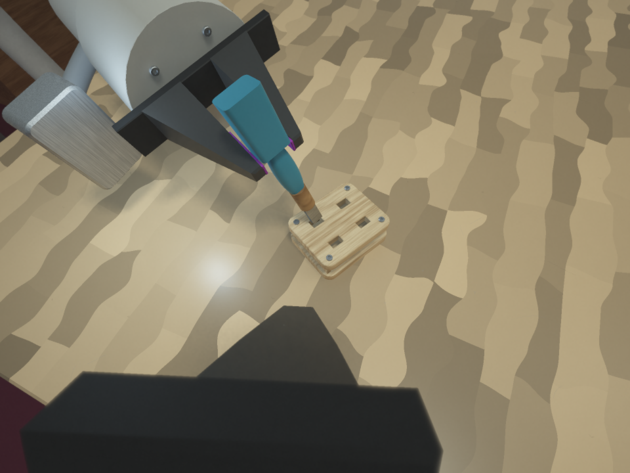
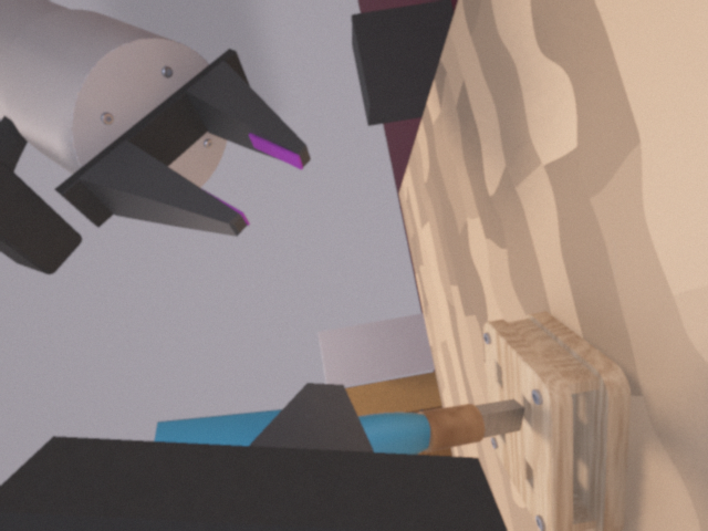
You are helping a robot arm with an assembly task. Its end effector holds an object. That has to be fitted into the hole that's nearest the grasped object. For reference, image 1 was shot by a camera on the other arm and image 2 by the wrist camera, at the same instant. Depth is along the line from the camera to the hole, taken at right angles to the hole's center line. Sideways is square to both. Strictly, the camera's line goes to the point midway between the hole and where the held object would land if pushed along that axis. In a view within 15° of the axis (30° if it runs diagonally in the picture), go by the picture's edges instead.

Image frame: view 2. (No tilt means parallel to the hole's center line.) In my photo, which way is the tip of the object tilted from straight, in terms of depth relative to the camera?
Away from the camera

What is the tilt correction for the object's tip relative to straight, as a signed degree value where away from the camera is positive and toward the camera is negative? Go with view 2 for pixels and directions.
-19°

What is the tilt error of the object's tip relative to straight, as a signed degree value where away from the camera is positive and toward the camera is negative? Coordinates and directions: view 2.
+19°
